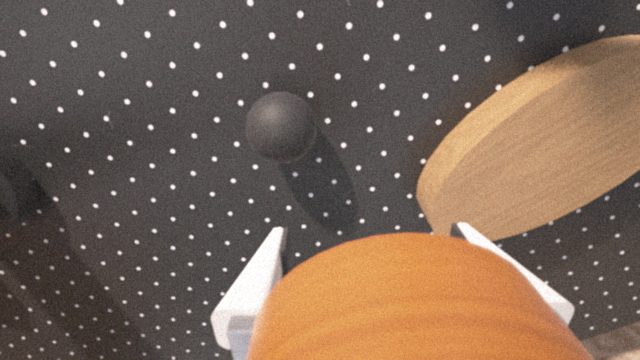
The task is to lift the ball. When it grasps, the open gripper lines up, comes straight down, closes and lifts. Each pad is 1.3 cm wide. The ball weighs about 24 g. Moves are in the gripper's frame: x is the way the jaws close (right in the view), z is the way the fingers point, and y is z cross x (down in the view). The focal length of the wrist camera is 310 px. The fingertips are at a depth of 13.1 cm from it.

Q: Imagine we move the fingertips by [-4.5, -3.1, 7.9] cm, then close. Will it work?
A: Yes

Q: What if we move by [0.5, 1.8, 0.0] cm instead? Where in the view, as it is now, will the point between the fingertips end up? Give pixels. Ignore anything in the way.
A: [377, 268]

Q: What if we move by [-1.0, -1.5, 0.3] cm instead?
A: [344, 203]
